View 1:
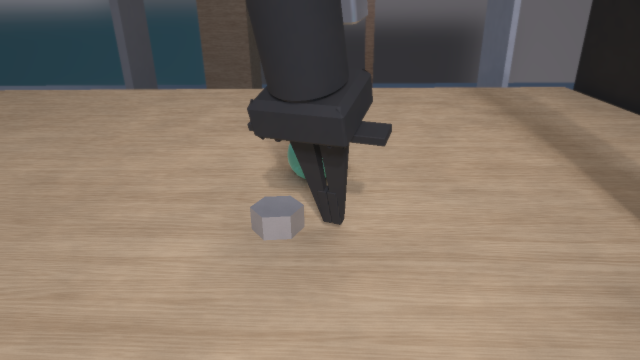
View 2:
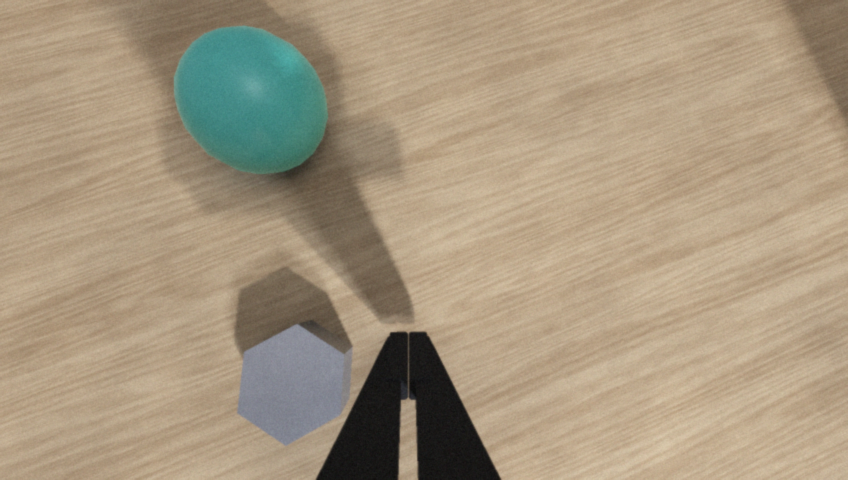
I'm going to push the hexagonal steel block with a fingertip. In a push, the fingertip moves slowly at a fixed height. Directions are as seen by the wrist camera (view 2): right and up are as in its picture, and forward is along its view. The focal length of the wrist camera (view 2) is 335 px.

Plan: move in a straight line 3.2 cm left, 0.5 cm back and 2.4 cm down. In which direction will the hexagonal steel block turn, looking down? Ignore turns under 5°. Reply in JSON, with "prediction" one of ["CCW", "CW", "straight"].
{"prediction": "CW"}

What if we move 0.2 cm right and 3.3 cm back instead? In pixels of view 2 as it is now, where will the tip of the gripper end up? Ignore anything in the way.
(411, 374)
